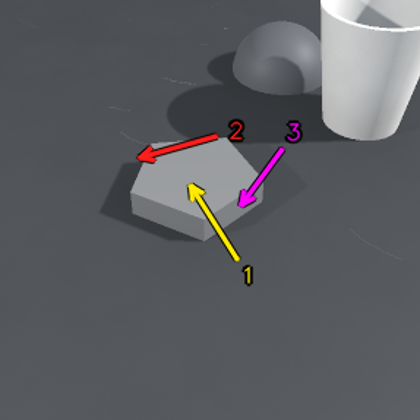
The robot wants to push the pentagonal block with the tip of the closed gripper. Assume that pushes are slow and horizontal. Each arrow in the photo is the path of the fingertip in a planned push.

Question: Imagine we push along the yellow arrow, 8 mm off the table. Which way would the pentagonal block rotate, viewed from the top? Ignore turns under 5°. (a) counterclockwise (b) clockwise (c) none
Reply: b
